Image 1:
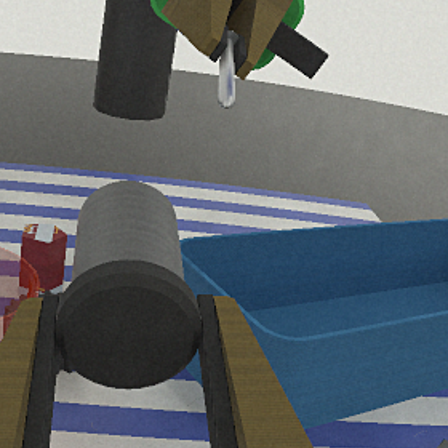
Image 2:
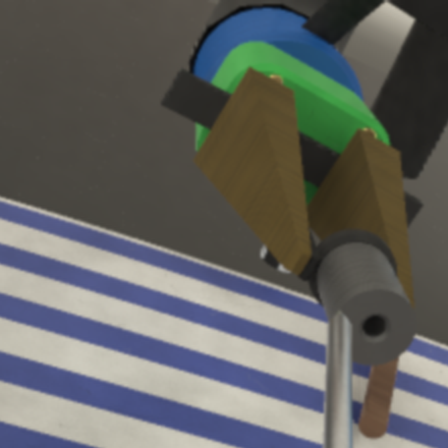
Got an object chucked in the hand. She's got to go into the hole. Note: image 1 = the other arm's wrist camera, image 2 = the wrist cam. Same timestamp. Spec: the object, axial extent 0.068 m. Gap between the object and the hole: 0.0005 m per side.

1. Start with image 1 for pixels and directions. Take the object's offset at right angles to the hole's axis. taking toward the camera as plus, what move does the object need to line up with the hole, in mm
-6 mm

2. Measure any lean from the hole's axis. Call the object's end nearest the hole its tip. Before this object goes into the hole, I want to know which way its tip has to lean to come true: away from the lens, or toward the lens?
Away from the lens

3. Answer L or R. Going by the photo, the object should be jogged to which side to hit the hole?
L

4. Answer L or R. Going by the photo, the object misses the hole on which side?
R

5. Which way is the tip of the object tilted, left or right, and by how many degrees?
Left, 6 degrees
